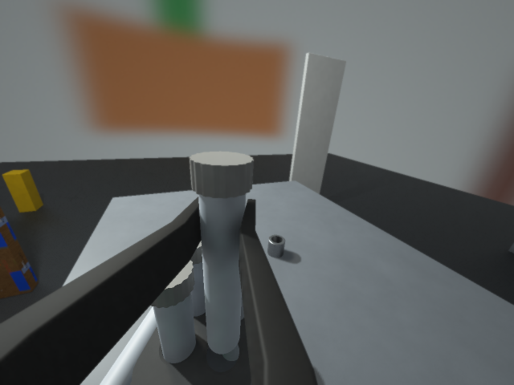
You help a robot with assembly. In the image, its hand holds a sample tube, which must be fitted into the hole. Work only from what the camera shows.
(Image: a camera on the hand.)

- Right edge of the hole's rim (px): (239, 348)
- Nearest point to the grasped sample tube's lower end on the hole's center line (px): (222, 339)
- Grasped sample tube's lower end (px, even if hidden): (223, 336)
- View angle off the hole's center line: 28.0°
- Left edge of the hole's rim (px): (206, 353)
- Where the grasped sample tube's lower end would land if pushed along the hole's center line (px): (223, 347)
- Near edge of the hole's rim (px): (223, 371)
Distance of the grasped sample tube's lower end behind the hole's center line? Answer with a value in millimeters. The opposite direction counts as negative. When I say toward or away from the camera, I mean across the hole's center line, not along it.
2.1
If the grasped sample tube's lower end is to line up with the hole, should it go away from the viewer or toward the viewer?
Toward
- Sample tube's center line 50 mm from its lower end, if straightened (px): (223, 281)
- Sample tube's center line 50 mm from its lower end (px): (223, 281)
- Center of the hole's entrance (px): (223, 351)
